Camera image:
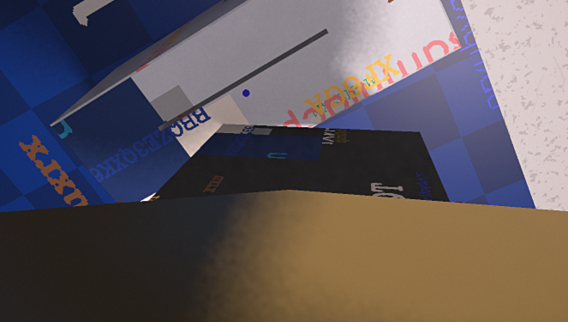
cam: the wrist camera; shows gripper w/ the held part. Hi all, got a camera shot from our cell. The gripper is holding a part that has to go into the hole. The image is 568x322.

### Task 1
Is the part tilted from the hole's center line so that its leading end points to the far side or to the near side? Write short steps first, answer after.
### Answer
Leading end at (319, 129)
30 mm back along its center line: (310, 164)
If it were straight, that would be at (322, 181)
The difference has a component of 14.2 px to the near side
At about 4.02 px/mm, that's 14.2 / 4.02 = 3.5 mm
Its back end leans asin(3.5 / 30) = 7° that way, so its leading end points to the far side
Answer: Far side

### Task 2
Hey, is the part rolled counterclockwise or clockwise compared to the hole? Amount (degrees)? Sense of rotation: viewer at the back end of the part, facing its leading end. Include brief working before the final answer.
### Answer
Across its leading end, its midline runs from (228, 125) to (414, 133)
Matched to the hole, that would run from (242, 170) to (404, 84)
So it's rolled about 31° clockwise
Answer: Clockwise, 31 deg

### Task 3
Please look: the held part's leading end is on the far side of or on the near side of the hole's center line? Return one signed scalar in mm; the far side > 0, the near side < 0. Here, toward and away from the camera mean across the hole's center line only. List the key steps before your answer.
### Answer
Leading end at (319, 129), hole at (239, 82)
Gap along the axis ≈ 2.8 mm
Pushed straight in, it lands at (319, 125)
Its miss has a component of 32.1 px to the far side
Scale that way ≈ 3.44 px/mm
Offset = 32.1 / 3.44 = 9.3 mm
Answer: +9.3
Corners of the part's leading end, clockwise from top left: (228, 123), (414, 131), (414, 134), (228, 126)
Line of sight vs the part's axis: 15 deg
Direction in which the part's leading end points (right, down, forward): [0.12, -0.33, 0.94]
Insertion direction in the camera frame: [0.03, -0.45, 0.89]
